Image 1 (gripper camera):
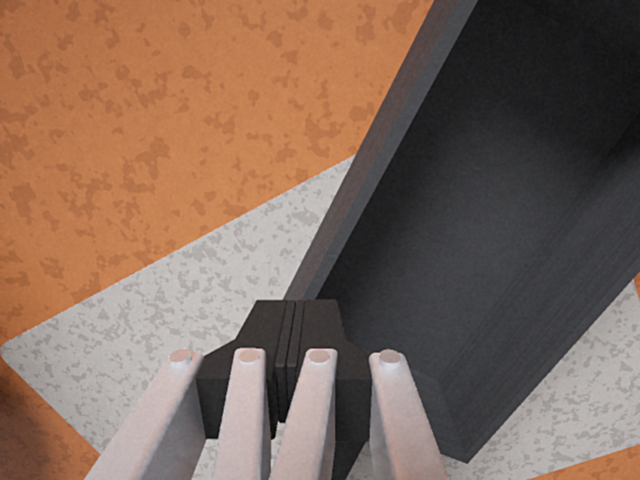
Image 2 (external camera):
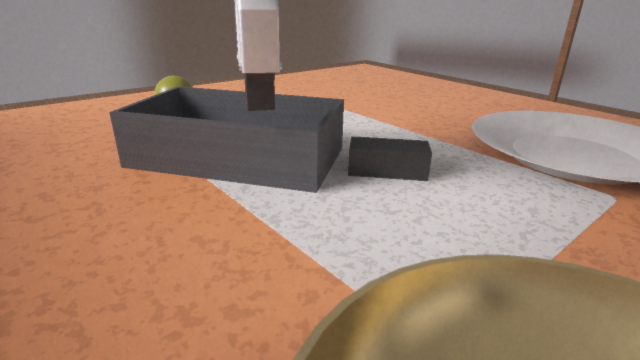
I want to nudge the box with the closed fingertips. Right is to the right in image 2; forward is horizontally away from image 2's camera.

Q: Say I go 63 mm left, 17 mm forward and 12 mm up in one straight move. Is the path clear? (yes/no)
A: yes
